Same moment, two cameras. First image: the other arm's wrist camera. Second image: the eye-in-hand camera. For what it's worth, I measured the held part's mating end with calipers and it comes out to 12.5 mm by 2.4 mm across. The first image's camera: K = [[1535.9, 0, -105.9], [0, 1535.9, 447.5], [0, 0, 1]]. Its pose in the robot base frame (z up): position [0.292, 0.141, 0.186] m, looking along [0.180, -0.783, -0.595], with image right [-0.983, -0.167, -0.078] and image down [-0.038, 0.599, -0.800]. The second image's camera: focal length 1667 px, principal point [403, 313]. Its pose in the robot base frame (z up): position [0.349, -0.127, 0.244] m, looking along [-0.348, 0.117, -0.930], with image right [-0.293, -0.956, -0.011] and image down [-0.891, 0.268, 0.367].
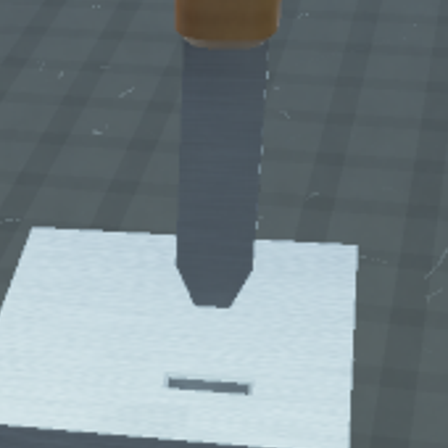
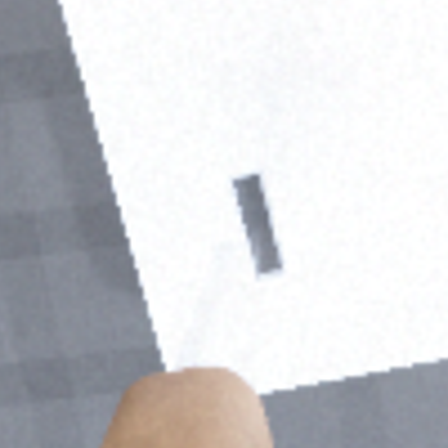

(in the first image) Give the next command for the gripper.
It's lined up and straight, so push it straight in.
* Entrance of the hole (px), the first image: [208, 382]
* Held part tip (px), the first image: [212, 305]
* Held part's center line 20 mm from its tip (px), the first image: [218, 198]
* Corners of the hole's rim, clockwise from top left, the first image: [169, 373], [250, 380], [248, 392], [166, 385]
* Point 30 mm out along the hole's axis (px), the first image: [216, 230]
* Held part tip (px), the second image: [245, 266]
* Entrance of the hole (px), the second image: [257, 226]
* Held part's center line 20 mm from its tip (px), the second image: [228, 326]
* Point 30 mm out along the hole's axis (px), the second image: [233, 307]
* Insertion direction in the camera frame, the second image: [0.01, -0.37, 0.93]
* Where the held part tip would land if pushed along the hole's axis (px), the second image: [257, 226]
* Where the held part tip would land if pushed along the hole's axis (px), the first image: [208, 382]
